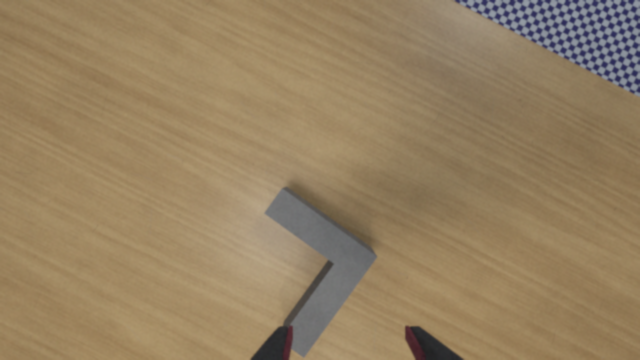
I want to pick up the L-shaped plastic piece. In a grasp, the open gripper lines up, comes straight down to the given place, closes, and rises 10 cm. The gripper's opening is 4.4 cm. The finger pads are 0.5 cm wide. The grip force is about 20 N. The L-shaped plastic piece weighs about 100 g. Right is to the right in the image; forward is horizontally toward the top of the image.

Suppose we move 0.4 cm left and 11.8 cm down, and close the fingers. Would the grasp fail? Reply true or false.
true

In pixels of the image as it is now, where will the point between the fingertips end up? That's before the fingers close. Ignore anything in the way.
(330, 258)

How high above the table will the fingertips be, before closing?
2.8 cm

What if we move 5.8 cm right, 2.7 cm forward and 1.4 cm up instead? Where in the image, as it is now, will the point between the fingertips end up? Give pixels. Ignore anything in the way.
(516, 275)

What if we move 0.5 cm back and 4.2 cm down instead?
(342, 304)
